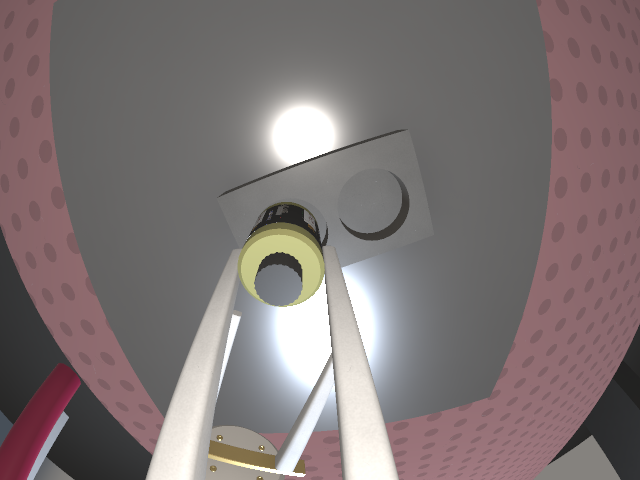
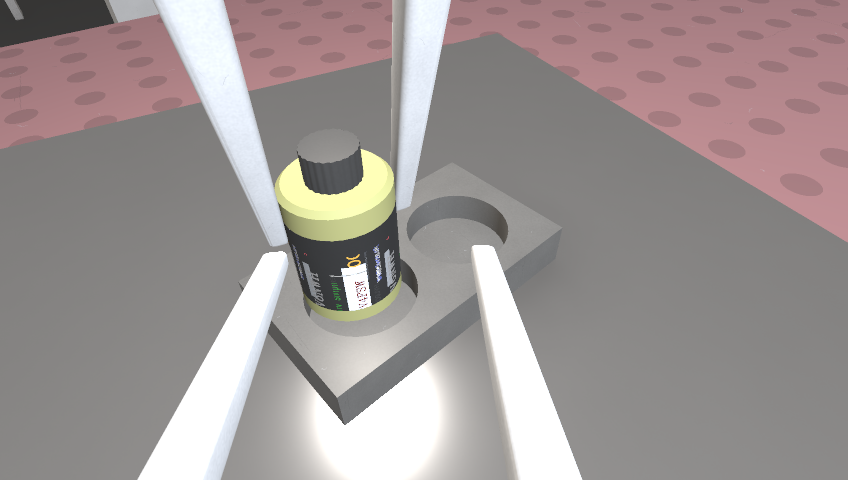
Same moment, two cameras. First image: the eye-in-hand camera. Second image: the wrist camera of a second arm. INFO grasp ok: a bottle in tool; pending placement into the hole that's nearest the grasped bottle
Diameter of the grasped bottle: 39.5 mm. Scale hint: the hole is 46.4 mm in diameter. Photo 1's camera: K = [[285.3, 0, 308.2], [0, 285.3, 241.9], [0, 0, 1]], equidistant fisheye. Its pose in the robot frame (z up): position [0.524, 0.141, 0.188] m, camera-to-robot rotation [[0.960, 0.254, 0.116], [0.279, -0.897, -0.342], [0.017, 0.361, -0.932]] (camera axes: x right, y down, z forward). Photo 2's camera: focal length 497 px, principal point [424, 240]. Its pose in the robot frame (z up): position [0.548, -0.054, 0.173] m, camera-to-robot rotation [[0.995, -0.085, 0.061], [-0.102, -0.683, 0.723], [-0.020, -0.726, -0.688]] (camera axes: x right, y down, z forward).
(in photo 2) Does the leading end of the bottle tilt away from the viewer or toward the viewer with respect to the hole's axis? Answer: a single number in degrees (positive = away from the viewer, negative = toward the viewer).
0
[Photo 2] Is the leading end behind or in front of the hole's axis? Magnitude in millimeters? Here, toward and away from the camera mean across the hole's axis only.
2 mm behind
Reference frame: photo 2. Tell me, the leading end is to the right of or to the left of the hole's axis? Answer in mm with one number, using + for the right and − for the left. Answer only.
-3
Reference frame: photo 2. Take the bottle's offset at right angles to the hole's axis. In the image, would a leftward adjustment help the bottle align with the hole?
No
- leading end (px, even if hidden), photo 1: [286, 232]
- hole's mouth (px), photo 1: [291, 234]
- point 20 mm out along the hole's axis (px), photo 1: [289, 246]
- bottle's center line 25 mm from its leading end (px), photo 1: [284, 247]
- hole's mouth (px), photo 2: [361, 289]
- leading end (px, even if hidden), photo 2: [353, 285]
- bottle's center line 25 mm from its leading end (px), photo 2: [345, 240]
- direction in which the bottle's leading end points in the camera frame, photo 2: [0.02, 0.73, 0.69]
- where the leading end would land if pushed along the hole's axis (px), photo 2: [353, 287]
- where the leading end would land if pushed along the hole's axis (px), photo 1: [287, 231]
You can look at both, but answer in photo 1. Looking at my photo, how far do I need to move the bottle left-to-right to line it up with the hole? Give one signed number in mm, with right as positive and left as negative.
+3 mm
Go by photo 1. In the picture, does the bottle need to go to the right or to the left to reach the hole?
It needs to go to the right.
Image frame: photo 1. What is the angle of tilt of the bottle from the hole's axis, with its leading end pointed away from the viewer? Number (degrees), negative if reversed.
0
